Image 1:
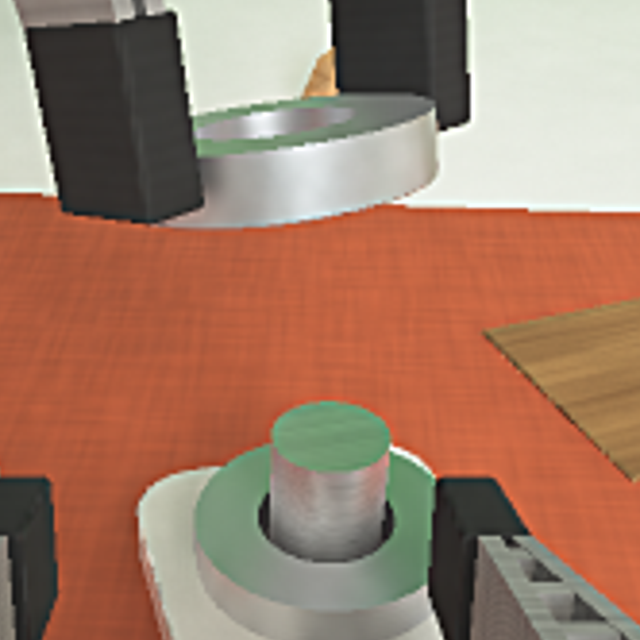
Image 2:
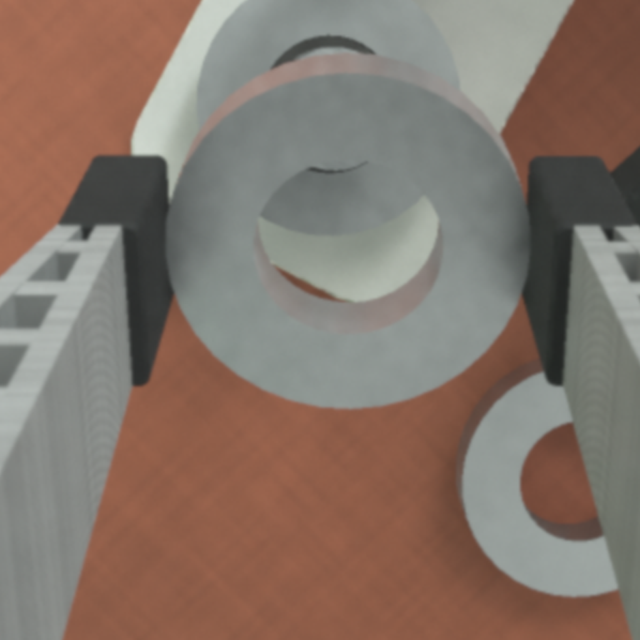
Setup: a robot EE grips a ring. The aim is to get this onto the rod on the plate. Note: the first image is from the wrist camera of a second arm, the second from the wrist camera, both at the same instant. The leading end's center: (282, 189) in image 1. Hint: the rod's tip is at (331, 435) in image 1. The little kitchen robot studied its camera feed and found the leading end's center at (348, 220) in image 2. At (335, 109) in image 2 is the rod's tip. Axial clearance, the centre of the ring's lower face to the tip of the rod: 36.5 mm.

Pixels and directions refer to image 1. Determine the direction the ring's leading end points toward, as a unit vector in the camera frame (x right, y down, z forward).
[0.13, 0.88, 0.46]
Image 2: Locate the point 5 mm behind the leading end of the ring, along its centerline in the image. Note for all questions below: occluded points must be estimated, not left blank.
(348, 236)
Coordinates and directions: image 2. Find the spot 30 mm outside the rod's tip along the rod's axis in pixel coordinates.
(347, 120)
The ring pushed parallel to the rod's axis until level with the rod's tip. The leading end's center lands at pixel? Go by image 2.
(333, 189)
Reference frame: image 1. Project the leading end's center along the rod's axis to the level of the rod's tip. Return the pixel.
(277, 401)
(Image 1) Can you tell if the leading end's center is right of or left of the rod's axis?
Left
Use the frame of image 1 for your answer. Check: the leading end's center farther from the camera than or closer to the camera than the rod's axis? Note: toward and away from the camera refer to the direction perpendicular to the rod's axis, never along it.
Farther
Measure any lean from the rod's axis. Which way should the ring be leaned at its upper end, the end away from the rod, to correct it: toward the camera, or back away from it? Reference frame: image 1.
Toward the camera
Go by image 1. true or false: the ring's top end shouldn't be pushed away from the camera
true
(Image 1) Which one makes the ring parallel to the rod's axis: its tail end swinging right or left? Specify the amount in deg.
Right, 8.3 degrees
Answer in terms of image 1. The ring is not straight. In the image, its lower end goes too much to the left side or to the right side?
right
